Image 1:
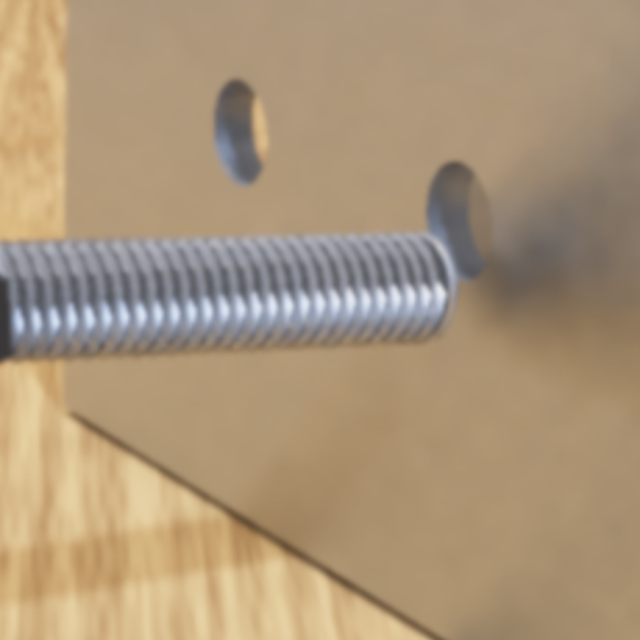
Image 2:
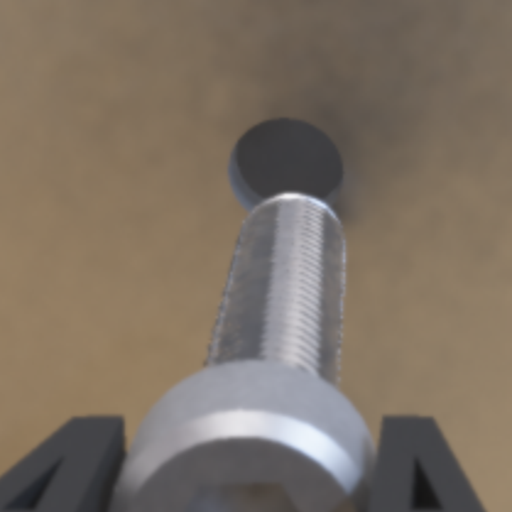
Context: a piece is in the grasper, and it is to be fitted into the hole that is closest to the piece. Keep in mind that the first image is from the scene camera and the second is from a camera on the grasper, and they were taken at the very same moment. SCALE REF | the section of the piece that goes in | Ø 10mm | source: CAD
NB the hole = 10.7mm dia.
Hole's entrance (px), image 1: x=459, y=221
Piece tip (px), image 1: x=425, y=288
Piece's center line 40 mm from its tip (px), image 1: x=28, y=300
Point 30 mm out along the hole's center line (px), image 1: x=157, y=258
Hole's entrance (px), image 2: x=285, y=172
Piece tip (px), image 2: x=292, y=244
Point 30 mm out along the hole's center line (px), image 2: x=233, y=323
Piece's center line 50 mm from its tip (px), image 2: x=248, y=506
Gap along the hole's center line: 4 mm
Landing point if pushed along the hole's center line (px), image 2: x=297, y=226
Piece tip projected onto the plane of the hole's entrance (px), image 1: x=462, y=283
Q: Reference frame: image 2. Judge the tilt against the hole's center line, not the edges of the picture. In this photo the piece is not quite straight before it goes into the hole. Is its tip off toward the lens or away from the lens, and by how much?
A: Away from the lens, 7°
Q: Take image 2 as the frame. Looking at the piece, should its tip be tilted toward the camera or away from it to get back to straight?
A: toward
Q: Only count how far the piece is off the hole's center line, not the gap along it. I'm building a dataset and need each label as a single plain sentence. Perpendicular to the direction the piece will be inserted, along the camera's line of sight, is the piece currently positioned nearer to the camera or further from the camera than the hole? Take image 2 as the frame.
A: It is positioned further from the camera.
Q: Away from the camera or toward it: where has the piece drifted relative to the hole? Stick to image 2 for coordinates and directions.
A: Away from it
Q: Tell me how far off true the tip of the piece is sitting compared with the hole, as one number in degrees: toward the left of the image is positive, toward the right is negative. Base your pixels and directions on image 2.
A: 2°
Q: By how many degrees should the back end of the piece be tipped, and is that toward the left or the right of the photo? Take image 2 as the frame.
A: 2°, toward the left.
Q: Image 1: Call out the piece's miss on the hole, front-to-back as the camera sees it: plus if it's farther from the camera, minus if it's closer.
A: +1 mm
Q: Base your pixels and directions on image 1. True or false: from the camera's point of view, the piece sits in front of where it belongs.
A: False
